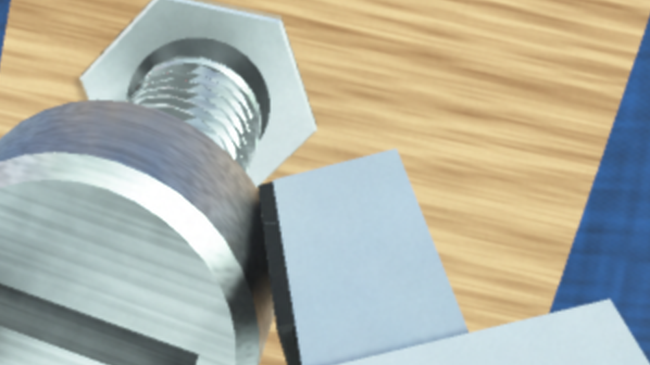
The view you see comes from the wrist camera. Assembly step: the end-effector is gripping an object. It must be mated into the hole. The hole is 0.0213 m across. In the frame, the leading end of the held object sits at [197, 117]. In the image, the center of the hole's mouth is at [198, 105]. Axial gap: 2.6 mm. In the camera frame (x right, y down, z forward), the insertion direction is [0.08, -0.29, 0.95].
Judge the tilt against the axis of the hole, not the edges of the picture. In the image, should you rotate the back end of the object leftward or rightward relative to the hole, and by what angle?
Rightward, 9°
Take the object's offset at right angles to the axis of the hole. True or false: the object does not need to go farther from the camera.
True
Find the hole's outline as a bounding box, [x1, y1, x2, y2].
[126, 37, 269, 170]
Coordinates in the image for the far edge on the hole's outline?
[187, 170]
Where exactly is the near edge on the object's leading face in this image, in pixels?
[205, 60]
